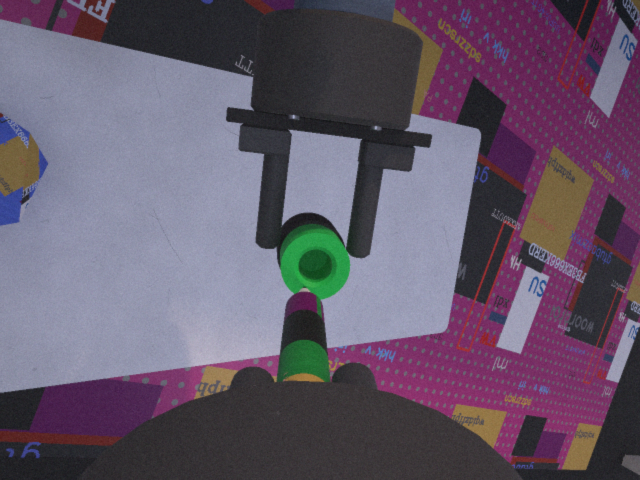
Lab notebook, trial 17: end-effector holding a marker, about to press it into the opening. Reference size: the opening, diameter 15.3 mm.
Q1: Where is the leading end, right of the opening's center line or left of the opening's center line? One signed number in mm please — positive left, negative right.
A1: 7.1

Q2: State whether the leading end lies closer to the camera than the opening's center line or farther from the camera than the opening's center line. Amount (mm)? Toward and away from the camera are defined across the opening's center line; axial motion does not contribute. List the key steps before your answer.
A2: Leading end at (304, 287), opening at (315, 267)
Gap along the axis ≈ 0.2 mm
Pushed straight in, it lands at (304, 287)
Its miss has a component of 17.1 px farther from the camera
Scale that way ≈ 2.16 px/mm
Offset = 17.1 / 2.16 = 7.9 mm
Final answer: Farther, 7.9 mm

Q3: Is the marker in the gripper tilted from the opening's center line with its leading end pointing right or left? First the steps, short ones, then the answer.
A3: Leading end at (304, 287)
50 mm back along its center line: (304, 333)
If it were straight, that would be at (313, 332)
The difference has a component of 9.6 px left
At about 2.94 px/mm, that's 9.6 / 2.94 = 3.3 mm
Its back end leans asin(3.3 / 50) = 4° that way, so its leading end points right
Final answer: Right

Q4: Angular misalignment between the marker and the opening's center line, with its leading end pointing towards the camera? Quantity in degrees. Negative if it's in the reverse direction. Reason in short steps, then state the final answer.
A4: Leading end at (304, 287)
50 mm back along its center line: (304, 333)
If it were straight, that would be at (313, 332)
The difference has a component of 2.2 px closer to the camera
At about 2.74 px/mm, that's 2.2 / 2.74 = 0.8 mm
Its back end leans asin(0.8 / 50) = 1° that way, so its leading end points farther from the camera
Final answer: -1
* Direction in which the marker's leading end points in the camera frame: [-0.03, -0.21, 0.98]
